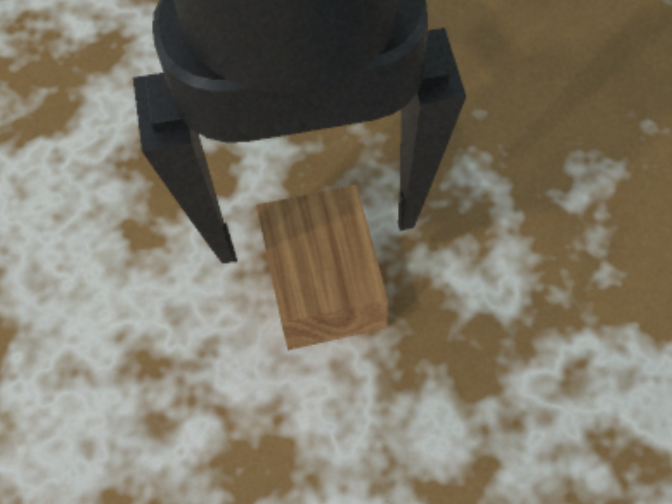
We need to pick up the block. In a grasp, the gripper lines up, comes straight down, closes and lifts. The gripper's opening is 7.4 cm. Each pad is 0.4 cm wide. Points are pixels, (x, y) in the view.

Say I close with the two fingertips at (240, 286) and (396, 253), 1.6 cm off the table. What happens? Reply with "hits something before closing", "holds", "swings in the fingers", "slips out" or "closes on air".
holds
